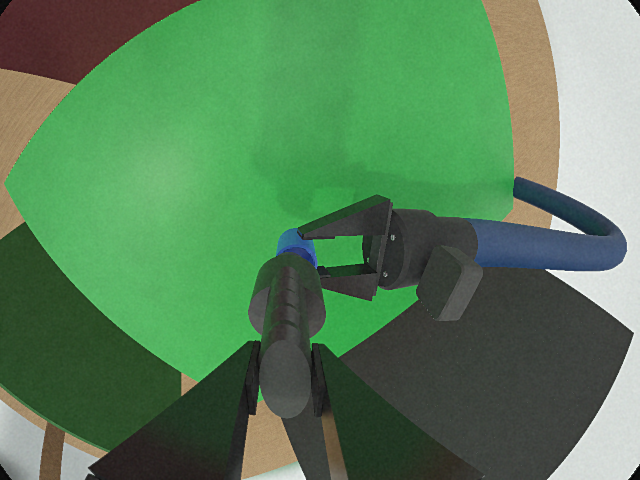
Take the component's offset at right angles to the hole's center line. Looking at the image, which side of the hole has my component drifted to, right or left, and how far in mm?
Left, 5 mm
